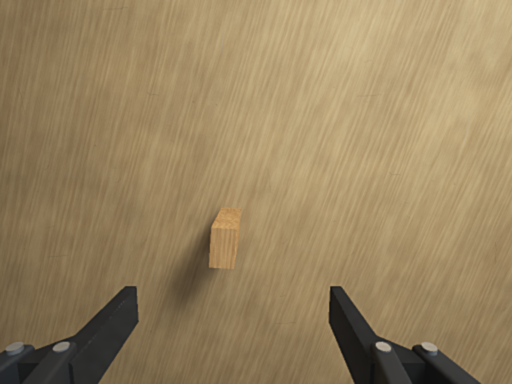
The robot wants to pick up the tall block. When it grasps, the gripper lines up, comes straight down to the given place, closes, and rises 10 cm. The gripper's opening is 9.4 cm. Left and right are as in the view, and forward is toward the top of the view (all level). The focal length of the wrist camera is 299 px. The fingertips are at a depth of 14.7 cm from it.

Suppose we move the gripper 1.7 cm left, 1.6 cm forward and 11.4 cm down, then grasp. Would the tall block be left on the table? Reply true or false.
false

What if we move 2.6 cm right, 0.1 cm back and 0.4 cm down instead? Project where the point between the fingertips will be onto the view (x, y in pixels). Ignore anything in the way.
(285, 301)

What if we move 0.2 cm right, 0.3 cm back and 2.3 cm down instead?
(239, 288)

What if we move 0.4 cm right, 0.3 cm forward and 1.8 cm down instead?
(242, 282)

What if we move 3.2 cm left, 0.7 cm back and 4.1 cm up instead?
(135, 382)

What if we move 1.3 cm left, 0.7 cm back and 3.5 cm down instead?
(216, 284)

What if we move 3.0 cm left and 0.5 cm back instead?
(173, 313)

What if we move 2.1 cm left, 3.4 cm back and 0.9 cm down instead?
(196, 355)

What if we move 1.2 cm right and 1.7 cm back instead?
(257, 336)
